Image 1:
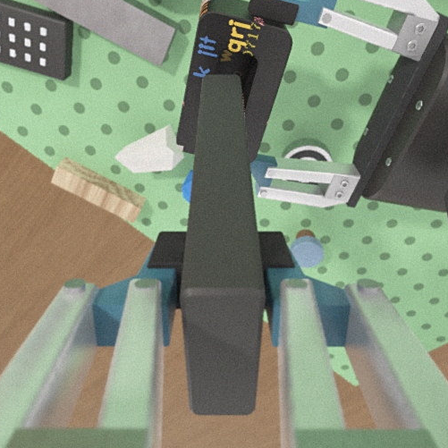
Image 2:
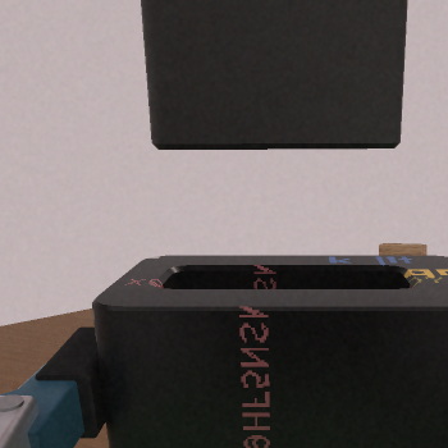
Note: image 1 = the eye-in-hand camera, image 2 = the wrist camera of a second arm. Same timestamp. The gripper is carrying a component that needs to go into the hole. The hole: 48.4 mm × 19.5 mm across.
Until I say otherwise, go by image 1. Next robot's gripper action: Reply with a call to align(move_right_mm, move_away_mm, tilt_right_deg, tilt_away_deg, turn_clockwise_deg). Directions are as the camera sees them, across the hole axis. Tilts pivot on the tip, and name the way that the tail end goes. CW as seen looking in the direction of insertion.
align(3.6, -1.2, 0, 0, 14)
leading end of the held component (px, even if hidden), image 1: (221, 123)
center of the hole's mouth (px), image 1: (228, 102)
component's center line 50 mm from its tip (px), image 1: (221, 178)
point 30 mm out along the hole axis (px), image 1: (229, 126)
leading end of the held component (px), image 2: (275, 148)
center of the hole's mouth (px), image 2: (286, 276)
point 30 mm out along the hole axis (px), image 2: (285, 115)
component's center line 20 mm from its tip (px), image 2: (273, 31)
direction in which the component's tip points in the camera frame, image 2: [0.00, 0.94, 0.33]
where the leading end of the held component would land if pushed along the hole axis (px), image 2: (276, 272)
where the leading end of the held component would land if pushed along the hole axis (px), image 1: (221, 104)

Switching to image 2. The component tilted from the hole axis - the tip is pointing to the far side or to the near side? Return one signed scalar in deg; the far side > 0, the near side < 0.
0.0

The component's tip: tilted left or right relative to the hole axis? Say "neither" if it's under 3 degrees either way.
neither

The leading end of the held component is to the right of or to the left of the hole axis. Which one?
left
